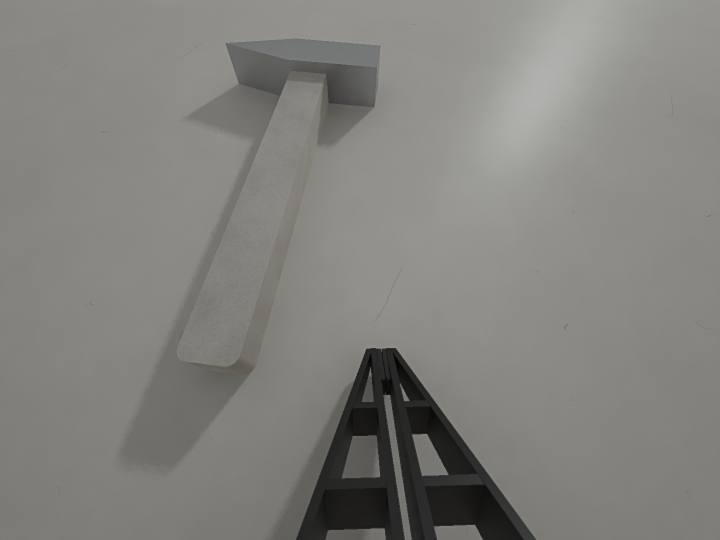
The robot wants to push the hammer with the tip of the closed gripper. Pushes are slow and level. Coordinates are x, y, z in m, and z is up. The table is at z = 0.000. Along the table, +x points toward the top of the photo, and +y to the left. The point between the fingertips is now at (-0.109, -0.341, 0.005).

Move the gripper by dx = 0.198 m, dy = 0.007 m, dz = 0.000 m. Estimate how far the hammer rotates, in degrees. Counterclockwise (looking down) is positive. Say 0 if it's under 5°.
49

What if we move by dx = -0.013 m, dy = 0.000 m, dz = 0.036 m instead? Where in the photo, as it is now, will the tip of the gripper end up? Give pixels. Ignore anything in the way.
(395, 381)
